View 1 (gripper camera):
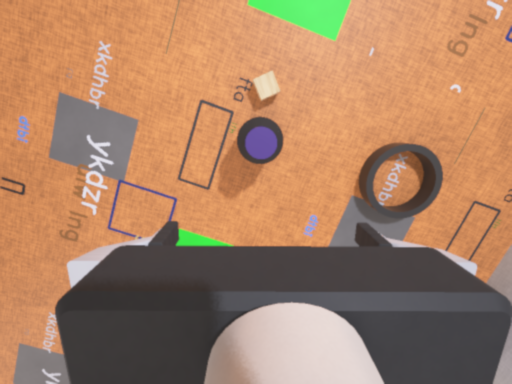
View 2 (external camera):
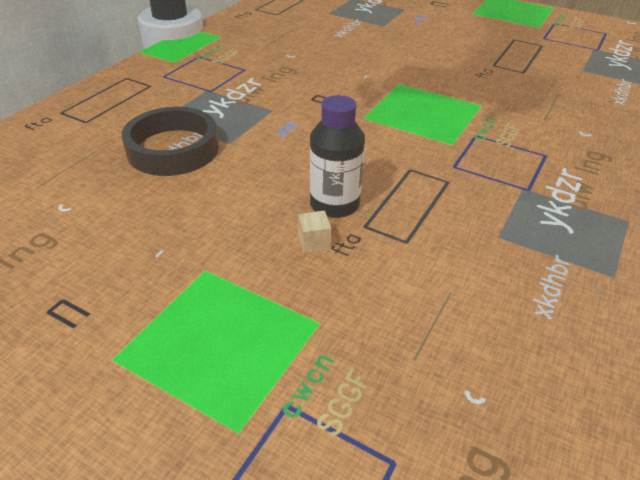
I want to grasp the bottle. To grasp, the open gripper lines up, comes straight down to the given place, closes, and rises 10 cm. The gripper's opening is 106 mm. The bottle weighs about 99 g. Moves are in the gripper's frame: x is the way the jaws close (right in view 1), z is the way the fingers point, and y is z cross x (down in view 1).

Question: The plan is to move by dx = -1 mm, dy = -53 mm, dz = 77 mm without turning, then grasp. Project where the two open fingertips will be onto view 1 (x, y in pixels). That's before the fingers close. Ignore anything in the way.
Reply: [198, 135] and [325, 136]

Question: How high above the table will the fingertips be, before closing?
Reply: 109 mm

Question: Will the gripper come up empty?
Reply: Yes.

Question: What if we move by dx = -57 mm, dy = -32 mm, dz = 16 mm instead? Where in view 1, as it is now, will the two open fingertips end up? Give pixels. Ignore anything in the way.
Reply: [91, 171] and [261, 173]

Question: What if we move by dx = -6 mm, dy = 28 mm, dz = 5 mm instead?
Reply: [173, 267] and [337, 268]

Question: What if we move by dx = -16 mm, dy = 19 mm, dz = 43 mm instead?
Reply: [174, 230] and [310, 231]

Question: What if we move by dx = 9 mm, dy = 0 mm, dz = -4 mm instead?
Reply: [192, 233] and [373, 235]

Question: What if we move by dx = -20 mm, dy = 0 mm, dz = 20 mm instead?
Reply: [156, 218] and [314, 219]

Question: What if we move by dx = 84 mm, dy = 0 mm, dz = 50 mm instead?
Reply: [302, 206] and [435, 207]

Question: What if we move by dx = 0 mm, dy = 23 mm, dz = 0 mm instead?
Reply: [181, 265] and [351, 266]

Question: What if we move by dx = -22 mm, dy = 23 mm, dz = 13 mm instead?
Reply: [153, 254] and [311, 255]
